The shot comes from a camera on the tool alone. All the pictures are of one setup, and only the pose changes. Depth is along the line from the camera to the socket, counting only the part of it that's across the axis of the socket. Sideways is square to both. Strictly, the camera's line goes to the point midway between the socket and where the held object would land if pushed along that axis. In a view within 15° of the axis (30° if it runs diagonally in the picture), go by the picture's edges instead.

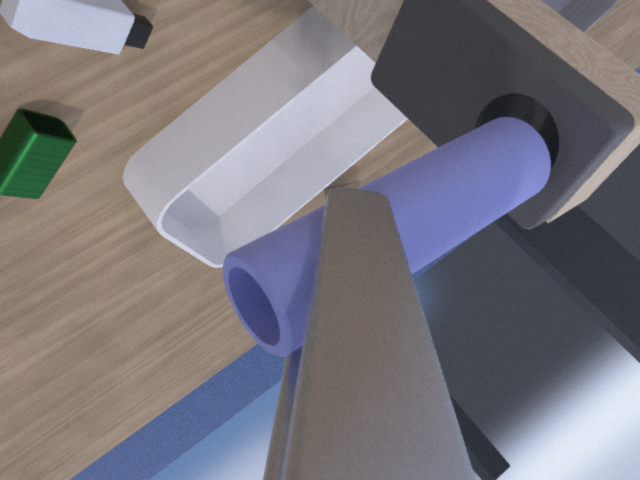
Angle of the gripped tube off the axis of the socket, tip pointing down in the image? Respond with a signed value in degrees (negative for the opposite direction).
-4
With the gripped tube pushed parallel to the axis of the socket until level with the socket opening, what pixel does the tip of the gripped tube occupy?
(519, 154)
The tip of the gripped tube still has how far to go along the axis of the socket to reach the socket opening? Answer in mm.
5 mm

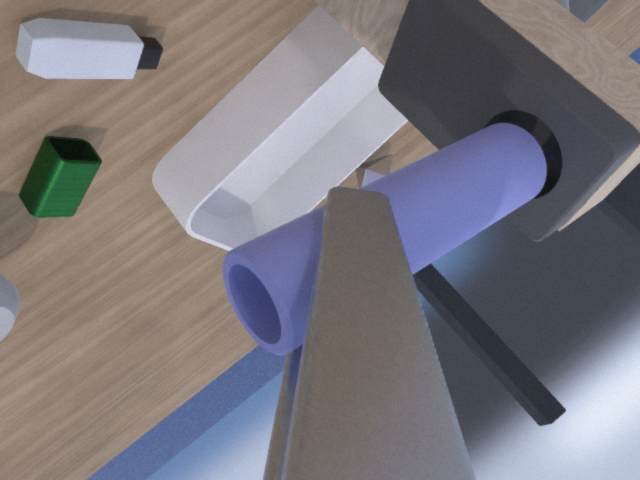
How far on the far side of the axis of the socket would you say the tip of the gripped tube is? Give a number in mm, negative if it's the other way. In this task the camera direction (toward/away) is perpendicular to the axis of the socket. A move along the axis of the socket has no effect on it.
3
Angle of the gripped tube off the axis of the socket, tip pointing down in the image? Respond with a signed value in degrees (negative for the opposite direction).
0
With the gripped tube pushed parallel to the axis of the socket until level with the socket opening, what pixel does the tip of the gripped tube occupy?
(512, 161)
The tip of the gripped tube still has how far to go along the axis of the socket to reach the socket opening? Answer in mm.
3 mm

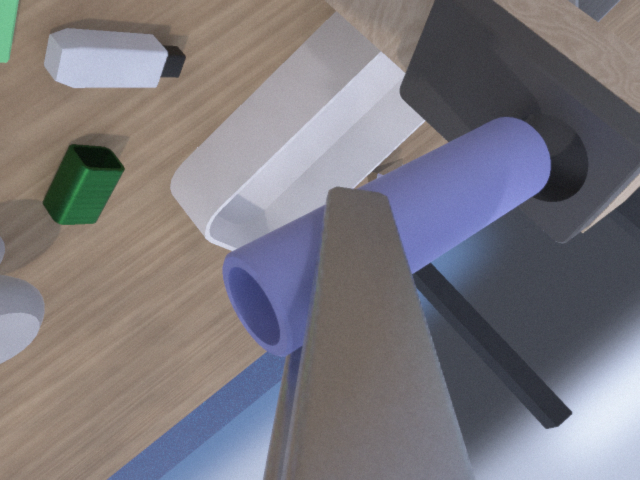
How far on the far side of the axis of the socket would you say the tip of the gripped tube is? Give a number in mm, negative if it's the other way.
2
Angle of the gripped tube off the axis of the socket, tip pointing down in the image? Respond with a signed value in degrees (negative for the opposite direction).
0
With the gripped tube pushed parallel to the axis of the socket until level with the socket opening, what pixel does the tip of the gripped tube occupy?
(530, 147)
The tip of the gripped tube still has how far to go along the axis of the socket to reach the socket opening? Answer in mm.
10 mm

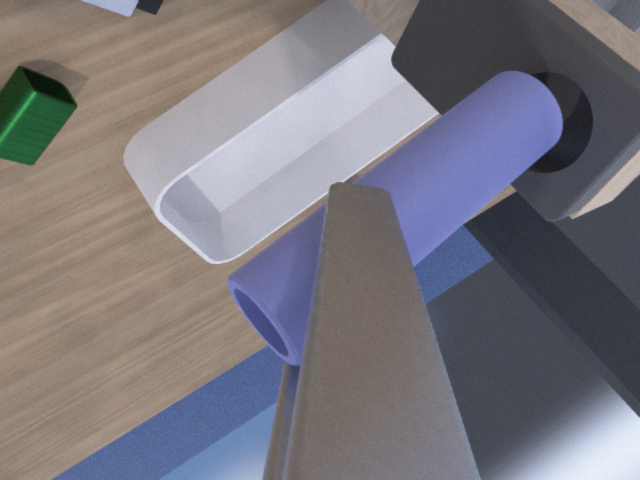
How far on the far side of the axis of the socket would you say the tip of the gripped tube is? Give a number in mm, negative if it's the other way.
3
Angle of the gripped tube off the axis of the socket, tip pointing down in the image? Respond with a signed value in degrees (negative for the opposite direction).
-21
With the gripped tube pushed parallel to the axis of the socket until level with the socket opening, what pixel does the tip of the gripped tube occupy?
(531, 111)
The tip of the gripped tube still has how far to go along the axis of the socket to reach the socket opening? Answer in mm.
6 mm

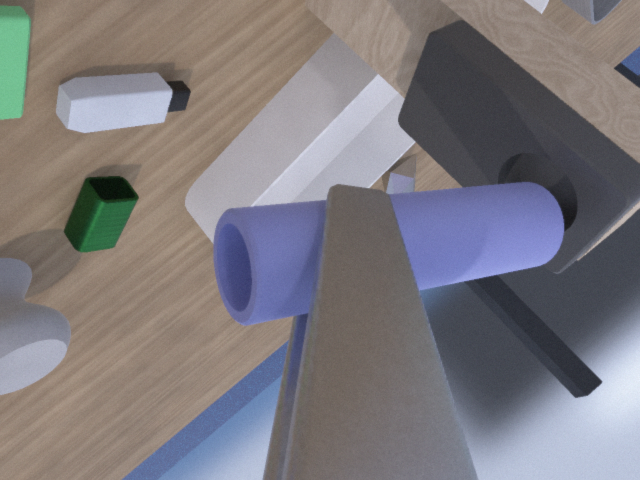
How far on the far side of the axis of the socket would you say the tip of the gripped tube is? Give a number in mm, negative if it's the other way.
-1
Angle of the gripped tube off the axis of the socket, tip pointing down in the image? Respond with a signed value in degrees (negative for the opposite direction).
18
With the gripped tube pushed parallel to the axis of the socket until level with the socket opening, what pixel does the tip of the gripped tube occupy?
(549, 207)
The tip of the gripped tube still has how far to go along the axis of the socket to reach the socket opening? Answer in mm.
12 mm

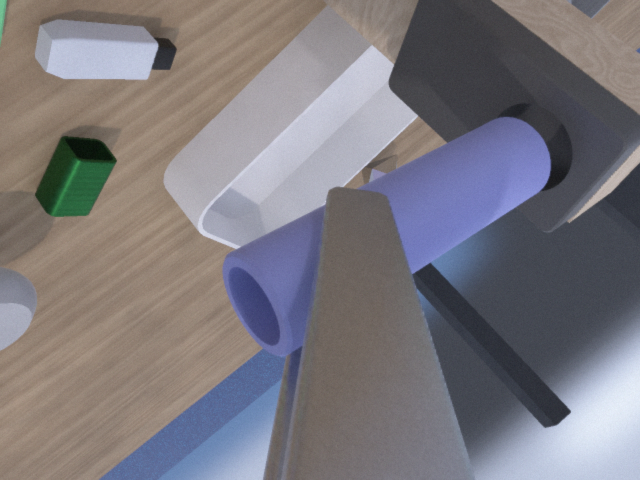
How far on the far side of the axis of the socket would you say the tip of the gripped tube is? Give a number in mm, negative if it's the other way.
0
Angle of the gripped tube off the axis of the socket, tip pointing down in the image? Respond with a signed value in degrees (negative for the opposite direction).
0
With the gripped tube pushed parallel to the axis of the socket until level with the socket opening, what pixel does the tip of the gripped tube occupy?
(528, 148)
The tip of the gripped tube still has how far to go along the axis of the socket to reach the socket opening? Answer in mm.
9 mm

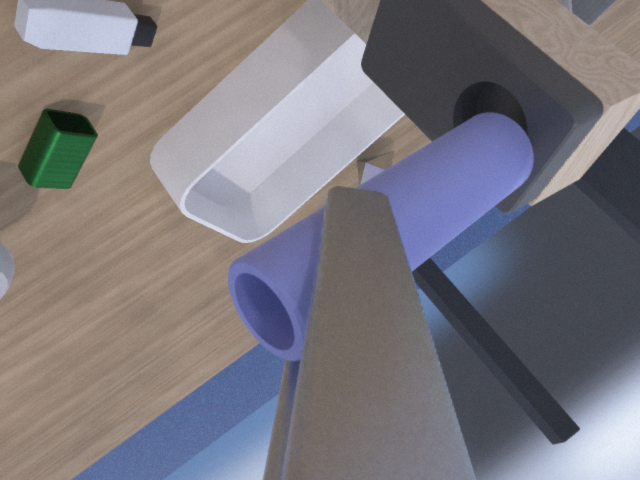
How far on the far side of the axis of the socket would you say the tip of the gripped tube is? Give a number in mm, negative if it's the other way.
0
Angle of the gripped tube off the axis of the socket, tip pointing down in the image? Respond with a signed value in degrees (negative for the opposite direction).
-6
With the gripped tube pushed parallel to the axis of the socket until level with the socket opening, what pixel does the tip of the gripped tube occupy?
(498, 150)
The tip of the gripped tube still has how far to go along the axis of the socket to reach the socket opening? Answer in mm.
2 mm

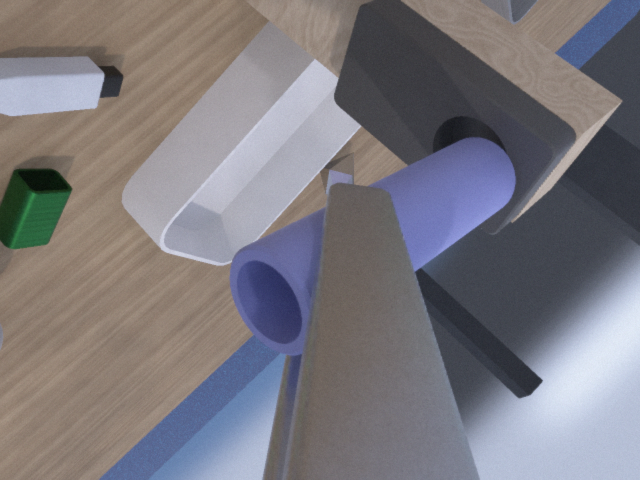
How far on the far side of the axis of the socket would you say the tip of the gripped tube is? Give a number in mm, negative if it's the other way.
0
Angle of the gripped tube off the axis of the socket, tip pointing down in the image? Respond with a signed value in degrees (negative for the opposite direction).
3
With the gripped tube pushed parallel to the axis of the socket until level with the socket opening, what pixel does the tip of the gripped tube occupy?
(481, 173)
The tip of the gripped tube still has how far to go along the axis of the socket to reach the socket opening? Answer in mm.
3 mm
